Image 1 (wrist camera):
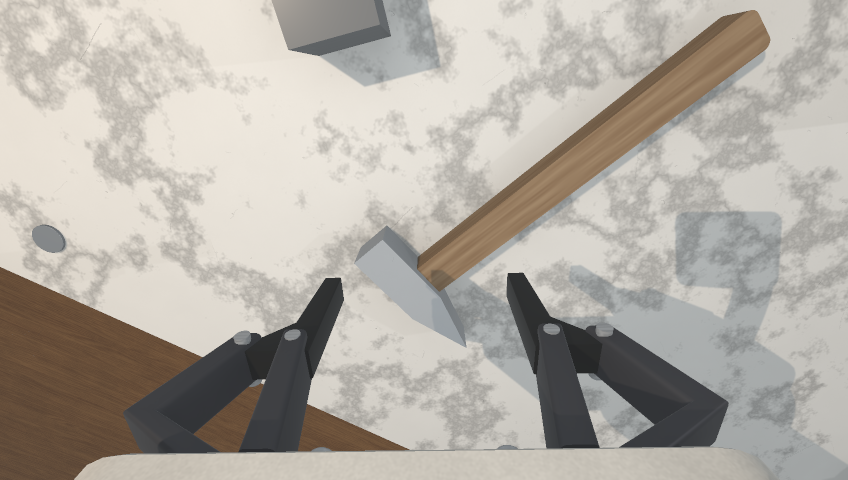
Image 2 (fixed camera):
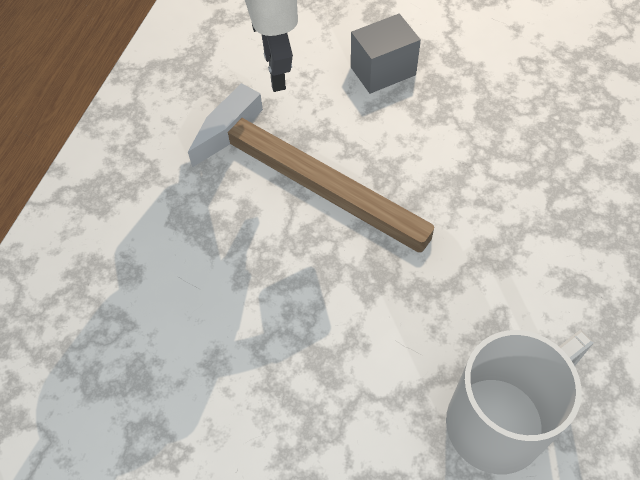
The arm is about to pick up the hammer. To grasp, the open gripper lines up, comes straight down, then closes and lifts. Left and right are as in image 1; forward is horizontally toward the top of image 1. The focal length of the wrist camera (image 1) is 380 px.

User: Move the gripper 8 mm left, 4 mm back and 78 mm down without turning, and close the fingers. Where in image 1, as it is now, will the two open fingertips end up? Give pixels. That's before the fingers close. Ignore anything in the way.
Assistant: (358, 226) and (468, 223)

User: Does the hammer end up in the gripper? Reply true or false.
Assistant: false

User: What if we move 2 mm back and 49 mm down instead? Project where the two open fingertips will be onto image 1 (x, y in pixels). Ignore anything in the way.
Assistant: (363, 245) and (488, 241)

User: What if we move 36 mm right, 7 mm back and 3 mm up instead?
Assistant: (433, 310) and (600, 306)

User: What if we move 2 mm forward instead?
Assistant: (342, 285) and (507, 280)

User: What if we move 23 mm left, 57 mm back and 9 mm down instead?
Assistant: (309, 382) and (444, 380)
